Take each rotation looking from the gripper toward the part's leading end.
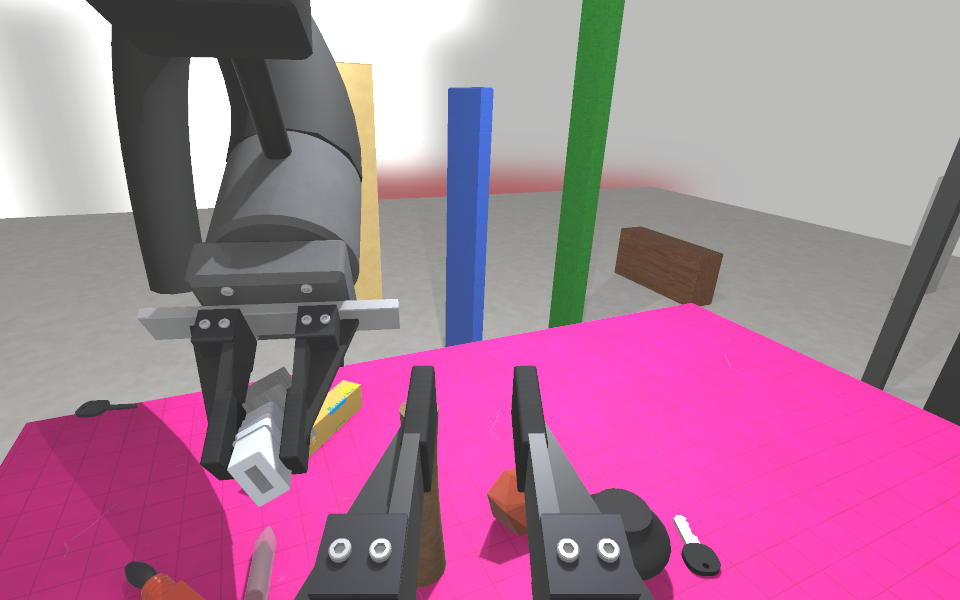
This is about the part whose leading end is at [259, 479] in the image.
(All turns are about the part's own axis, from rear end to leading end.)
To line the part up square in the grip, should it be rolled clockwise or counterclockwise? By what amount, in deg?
Counterclockwise, 25.5°
